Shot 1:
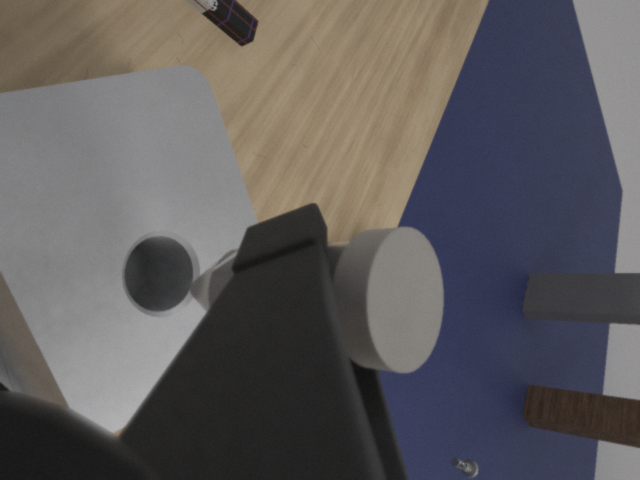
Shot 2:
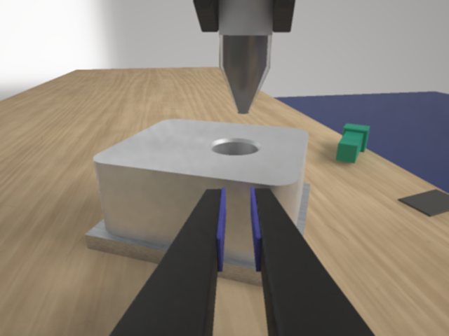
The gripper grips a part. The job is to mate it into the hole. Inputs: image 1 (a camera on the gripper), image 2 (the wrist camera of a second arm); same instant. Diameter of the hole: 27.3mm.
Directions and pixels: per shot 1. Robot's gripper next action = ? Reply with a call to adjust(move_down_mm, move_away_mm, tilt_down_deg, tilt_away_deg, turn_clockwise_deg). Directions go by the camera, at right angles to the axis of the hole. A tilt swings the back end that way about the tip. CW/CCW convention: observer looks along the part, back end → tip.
adjust(-5.2, -0.7, -1, 0, 0)
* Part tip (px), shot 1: (198, 289)
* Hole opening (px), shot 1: (163, 273)
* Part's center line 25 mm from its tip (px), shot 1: (247, 291)
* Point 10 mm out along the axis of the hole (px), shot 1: (179, 273)
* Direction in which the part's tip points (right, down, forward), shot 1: [-0.75, 0.04, 0.66]
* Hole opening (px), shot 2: (234, 146)
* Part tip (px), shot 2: (243, 112)
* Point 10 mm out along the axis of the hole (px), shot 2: (235, 129)
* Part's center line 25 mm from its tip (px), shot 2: (244, 65)
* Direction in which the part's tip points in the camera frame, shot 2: [0.00, 0.92, 0.40]
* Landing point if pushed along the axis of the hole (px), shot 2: (242, 147)
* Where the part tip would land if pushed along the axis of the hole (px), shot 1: (164, 288)
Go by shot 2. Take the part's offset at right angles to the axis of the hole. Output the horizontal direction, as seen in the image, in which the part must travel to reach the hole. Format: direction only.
left
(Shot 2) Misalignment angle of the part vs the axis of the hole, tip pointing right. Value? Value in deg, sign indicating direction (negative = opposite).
0
